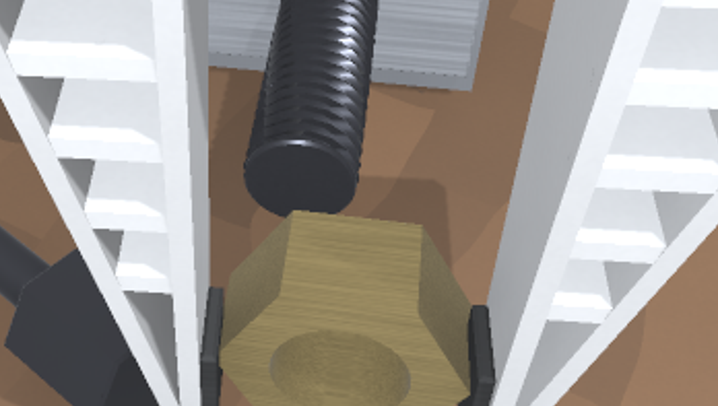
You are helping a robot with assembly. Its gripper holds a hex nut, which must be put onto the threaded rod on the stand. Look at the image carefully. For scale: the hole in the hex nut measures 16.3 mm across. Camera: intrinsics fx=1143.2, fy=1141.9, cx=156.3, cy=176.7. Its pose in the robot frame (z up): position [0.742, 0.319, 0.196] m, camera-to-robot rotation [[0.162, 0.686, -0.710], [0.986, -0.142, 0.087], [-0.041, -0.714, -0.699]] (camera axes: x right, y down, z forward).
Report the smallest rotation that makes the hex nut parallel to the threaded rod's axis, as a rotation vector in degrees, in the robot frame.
[0, 1, 0]
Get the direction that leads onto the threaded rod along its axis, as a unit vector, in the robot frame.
[-0.93, 0.36, 0.00]
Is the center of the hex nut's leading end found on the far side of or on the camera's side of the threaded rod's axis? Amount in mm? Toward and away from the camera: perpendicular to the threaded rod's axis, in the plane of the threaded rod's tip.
0 mm
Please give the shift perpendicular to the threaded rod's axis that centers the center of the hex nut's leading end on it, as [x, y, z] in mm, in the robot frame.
[-2.9, -7.7, -0.2]
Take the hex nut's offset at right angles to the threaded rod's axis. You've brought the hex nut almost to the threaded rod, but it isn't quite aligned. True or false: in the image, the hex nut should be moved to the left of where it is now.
True
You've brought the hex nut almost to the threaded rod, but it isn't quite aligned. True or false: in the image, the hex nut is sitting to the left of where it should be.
False
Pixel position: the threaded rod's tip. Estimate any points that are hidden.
(299,183)
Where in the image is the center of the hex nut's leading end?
(349,287)
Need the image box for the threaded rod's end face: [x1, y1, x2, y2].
[246, 144, 352, 220]
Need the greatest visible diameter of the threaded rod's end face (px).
107
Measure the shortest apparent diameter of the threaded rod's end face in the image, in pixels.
75
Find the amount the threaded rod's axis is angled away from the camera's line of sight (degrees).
45
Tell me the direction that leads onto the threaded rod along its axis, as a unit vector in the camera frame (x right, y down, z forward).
[0.20, -0.69, 0.69]
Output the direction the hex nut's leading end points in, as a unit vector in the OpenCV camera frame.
[0.20, -0.68, 0.70]
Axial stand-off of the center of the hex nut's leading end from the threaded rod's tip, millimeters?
17 mm
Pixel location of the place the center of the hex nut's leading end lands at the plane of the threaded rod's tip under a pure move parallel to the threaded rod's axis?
(360,189)
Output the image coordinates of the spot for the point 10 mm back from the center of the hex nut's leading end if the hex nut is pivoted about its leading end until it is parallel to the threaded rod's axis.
(341,351)
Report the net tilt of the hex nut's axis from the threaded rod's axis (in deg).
1
